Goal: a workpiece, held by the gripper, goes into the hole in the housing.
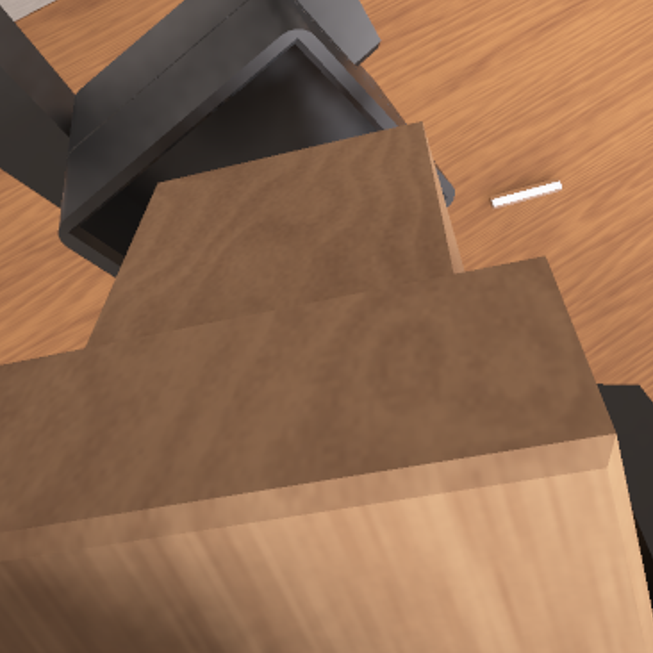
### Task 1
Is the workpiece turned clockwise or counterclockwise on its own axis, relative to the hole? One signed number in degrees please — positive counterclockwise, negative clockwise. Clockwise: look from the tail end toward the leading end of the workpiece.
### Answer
-20.9
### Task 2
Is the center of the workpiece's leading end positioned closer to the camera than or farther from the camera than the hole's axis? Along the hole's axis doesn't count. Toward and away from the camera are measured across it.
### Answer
farther
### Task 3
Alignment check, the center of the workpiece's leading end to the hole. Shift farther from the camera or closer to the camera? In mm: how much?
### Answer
2 mm closer
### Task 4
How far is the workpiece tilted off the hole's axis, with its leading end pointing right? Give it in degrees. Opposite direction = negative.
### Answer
17.5
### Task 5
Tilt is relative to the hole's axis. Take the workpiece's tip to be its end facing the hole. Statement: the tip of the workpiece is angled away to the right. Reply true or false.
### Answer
true
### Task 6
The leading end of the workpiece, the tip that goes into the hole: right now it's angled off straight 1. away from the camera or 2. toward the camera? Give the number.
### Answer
1
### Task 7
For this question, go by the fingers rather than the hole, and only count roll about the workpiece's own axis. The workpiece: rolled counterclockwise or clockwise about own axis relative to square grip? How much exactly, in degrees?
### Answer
17.4° counterclockwise
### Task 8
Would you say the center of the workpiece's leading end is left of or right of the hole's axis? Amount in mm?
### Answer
5 mm right
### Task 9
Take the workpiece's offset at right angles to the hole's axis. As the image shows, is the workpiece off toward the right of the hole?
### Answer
Yes
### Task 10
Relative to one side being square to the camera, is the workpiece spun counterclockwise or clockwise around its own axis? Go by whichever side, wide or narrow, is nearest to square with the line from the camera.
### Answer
counterclockwise
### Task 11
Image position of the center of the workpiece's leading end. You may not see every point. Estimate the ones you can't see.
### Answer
(326, 254)
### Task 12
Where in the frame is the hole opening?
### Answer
(275, 213)
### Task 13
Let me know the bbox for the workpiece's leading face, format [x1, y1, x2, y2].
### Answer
[169, 125, 471, 362]
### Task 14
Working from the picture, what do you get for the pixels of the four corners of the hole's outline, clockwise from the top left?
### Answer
(78, 231), (296, 46), (440, 198), (258, 350)
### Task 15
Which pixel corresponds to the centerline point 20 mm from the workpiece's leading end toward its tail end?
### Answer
(320, 384)
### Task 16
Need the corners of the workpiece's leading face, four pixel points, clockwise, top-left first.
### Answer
(169, 182), (415, 125), (471, 320), (251, 362)
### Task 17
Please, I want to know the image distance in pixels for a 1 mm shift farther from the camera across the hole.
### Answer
5.0
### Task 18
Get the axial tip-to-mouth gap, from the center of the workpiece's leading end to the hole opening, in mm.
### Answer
10
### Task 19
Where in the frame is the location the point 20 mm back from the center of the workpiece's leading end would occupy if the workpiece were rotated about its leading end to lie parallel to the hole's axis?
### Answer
(376, 381)
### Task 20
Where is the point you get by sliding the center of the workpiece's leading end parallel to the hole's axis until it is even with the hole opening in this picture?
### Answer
(307, 208)
